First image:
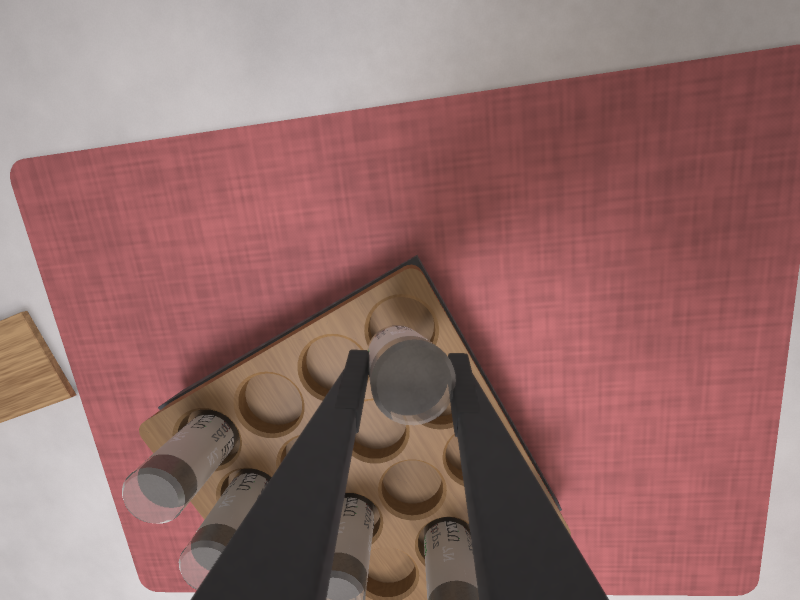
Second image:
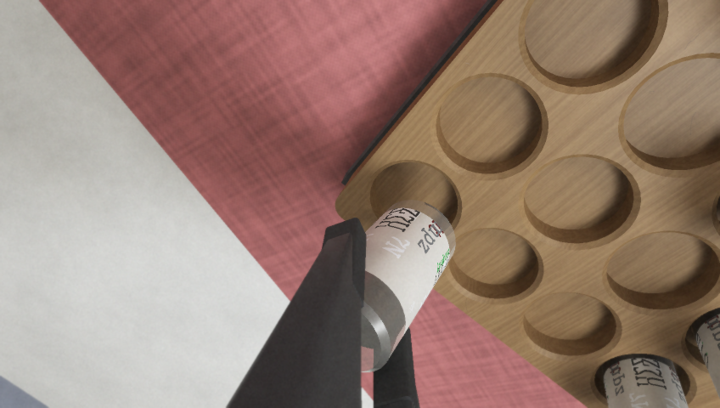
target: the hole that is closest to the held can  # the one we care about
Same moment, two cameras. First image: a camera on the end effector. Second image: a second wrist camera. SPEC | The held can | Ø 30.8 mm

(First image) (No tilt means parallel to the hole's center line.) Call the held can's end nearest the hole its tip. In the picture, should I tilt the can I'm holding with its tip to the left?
No

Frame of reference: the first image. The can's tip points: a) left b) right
a

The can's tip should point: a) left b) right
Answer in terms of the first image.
b

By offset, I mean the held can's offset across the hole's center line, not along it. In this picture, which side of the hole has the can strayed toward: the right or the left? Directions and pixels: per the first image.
It has strayed toward the left.

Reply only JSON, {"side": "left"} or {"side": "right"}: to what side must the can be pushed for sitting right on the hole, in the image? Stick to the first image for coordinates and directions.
{"side": "right"}

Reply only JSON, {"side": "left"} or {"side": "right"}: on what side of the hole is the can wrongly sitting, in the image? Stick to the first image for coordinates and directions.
{"side": "left"}

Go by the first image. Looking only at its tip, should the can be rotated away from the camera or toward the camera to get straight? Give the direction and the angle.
Toward the camera, 10°

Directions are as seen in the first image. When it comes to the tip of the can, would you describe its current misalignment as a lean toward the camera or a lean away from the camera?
Away

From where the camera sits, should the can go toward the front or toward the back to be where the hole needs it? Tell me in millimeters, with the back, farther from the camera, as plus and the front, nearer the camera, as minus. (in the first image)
-6.8 mm
